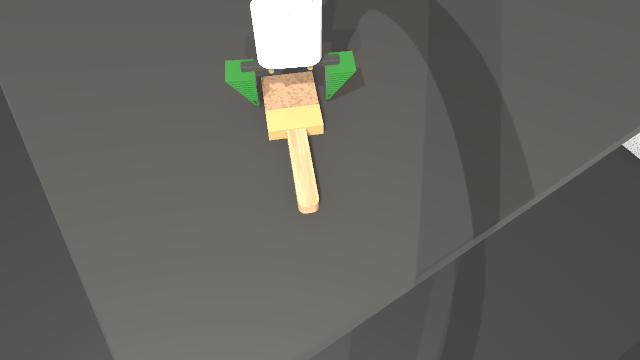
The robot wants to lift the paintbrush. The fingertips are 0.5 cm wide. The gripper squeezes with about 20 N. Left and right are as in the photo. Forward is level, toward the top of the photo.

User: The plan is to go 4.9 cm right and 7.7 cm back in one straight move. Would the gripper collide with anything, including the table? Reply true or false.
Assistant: true
